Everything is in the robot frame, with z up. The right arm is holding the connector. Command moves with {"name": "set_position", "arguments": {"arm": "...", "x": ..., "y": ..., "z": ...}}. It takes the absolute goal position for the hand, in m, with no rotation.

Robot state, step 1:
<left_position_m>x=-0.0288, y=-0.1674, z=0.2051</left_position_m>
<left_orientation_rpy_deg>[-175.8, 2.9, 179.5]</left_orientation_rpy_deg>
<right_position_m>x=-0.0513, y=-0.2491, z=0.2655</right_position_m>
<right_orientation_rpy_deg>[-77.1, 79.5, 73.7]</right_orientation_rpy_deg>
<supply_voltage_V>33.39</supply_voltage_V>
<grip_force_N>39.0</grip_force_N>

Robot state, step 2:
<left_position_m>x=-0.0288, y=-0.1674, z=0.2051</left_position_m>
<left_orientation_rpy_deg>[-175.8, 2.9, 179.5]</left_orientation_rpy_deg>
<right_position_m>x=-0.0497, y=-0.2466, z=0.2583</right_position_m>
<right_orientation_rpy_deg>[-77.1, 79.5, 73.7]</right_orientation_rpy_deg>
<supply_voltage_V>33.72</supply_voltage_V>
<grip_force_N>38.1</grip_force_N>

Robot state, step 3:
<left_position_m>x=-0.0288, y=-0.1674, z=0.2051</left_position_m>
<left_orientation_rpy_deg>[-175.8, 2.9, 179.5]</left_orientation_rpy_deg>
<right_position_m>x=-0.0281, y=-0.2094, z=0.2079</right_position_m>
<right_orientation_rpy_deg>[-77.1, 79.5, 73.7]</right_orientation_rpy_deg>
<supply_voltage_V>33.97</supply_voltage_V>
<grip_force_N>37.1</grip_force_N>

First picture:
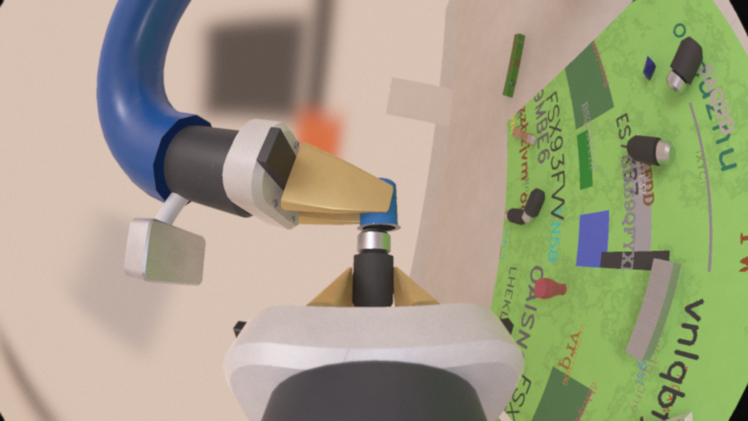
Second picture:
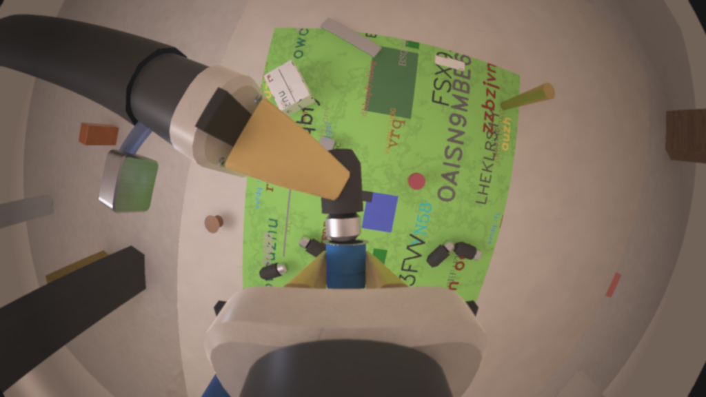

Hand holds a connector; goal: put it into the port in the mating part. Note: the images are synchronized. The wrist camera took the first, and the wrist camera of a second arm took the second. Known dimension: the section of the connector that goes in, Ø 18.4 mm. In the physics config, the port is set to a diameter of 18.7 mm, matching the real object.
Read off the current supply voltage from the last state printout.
33.97 V

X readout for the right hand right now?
-0.0281

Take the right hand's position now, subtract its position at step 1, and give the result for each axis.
x=0.0232, y=0.0397, z=-0.0576
